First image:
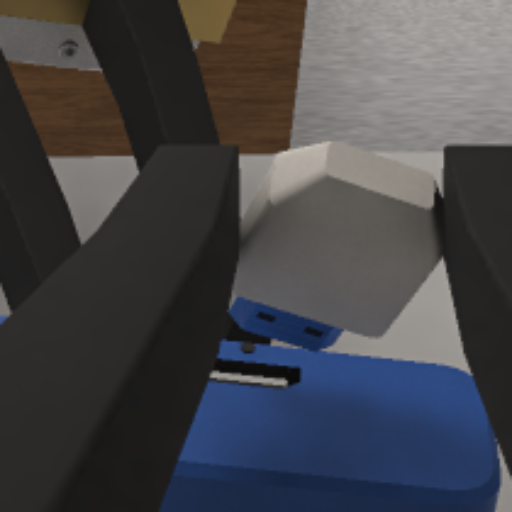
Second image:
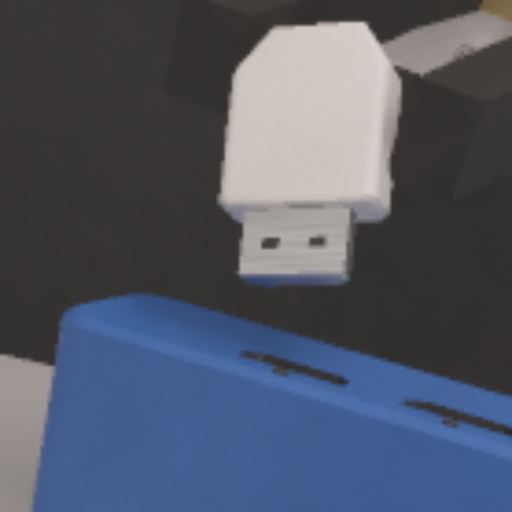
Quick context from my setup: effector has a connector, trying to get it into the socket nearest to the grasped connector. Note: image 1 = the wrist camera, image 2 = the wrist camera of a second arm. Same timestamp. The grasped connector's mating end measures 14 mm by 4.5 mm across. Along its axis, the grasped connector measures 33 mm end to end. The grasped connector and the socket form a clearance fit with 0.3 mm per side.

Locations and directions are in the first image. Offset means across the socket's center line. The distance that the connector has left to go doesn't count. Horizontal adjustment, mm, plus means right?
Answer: -3.9 mm
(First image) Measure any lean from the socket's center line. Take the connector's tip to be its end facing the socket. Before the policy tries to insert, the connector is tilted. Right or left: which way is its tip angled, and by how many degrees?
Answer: Left, 15.0 degrees
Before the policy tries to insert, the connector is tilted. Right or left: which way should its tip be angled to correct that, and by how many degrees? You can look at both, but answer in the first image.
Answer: Right, 15.0 degrees
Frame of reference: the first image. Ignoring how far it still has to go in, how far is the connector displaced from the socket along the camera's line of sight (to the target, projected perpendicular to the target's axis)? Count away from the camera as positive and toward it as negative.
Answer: -3.3 mm
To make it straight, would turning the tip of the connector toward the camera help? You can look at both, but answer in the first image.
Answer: Yes
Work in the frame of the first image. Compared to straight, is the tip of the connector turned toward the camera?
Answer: No
